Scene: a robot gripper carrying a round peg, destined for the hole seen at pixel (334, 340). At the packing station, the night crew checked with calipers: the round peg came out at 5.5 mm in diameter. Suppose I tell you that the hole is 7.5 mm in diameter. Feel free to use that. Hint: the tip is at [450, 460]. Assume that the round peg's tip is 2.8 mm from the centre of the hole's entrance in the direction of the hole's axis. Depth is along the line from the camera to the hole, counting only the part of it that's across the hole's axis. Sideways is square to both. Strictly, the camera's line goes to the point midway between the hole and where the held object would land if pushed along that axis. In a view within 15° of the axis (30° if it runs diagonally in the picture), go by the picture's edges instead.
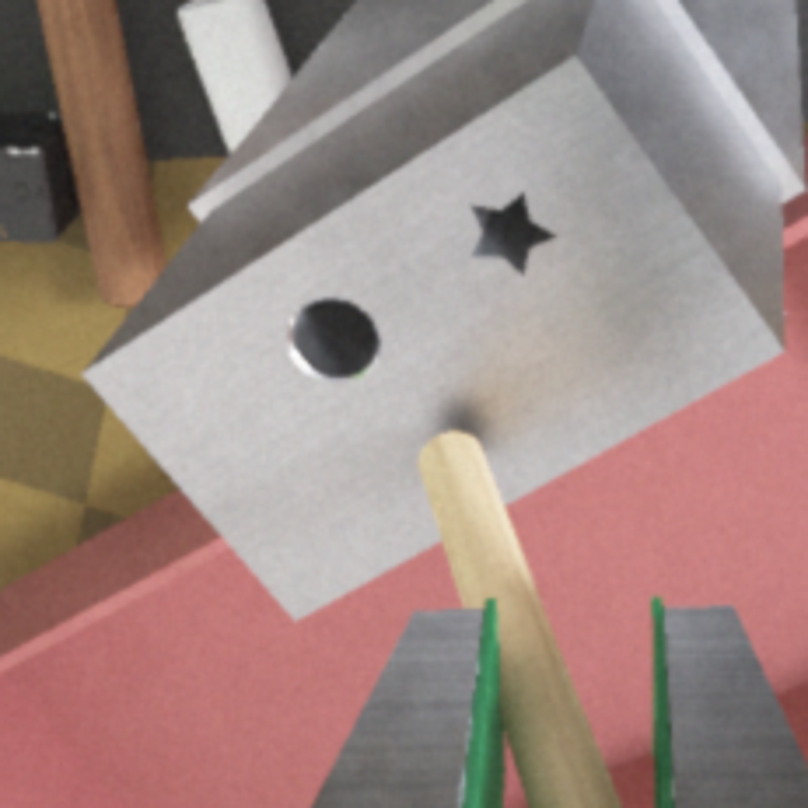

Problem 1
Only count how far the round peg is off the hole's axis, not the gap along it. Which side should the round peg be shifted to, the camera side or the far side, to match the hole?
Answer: The camera side, 4.9 mm.
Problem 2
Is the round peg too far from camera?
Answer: Yes
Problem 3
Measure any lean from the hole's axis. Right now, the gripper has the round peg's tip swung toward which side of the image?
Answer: Left
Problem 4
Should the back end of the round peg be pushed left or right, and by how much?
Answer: Left, 20°
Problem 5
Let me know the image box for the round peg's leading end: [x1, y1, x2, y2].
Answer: [418, 432, 482, 487]
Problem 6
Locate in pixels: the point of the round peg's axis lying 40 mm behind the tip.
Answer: [567, 787]
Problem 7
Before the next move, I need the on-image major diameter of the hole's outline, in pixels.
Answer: 89 px
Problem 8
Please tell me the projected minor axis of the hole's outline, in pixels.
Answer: 77 px
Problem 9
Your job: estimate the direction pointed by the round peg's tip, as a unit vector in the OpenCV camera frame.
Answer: [-0.25, -0.42, 0.87]
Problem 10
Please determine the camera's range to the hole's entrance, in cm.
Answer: 14.5 cm
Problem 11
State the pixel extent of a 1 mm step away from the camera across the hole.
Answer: 10.3
